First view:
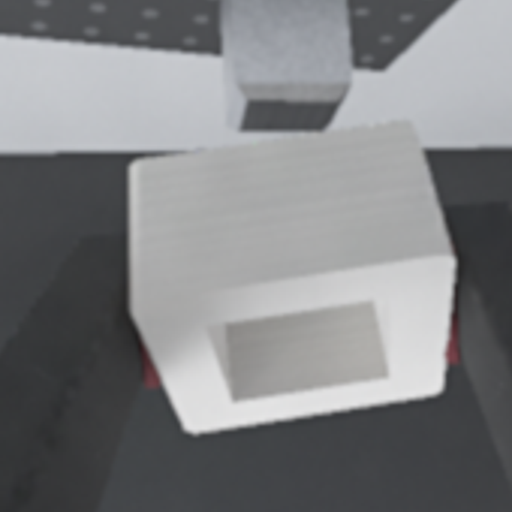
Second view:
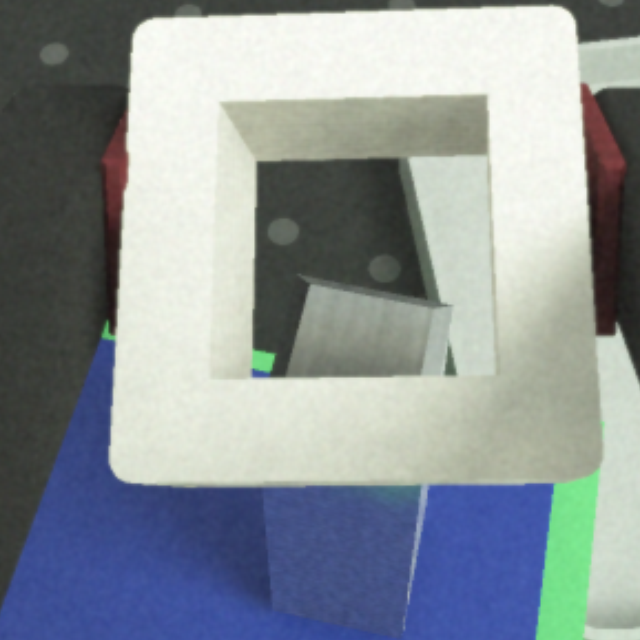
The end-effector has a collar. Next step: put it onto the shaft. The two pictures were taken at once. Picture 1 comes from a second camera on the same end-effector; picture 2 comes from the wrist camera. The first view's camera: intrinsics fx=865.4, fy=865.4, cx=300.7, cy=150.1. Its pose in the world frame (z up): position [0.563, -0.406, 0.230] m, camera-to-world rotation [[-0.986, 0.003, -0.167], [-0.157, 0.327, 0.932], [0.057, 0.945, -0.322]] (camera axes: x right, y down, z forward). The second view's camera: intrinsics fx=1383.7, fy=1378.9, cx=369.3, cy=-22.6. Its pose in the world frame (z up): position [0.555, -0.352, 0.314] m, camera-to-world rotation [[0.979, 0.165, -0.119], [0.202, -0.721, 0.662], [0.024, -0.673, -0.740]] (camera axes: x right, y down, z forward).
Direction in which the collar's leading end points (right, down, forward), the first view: [-0.13, -0.76, 0.64]
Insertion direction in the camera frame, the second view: [-0.02, 0.67, 0.74]
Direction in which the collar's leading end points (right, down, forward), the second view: [0.07, 0.36, 0.93]
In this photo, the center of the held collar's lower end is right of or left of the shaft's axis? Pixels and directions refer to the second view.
Right
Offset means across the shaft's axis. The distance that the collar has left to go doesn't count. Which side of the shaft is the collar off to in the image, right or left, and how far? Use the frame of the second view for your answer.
Right, 0.9 mm
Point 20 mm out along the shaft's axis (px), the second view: (362, 250)
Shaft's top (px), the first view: (286, 117)
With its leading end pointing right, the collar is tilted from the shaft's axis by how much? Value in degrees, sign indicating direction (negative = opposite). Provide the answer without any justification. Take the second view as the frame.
5
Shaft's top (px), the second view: (358, 353)
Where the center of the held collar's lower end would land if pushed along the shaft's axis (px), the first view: (280, 116)
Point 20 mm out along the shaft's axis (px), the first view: (293, 247)
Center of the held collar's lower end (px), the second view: (371, 274)
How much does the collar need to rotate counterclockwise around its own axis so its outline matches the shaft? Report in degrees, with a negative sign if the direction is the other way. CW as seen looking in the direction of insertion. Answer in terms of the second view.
-12
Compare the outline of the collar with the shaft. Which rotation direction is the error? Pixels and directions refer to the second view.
Counterclockwise
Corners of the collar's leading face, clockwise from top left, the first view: (127, 160), (415, 116), (410, 270), (181, 305)
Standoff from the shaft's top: 16.2 mm
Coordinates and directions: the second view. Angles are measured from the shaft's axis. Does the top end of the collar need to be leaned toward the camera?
No
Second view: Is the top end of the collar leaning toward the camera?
Yes
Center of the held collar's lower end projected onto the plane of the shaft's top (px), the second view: (367, 355)
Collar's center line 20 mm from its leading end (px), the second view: (354, 234)
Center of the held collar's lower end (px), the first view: (285, 221)
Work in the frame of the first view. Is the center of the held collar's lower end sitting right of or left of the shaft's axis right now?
Left
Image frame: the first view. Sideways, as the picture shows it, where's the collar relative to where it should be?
Too far left
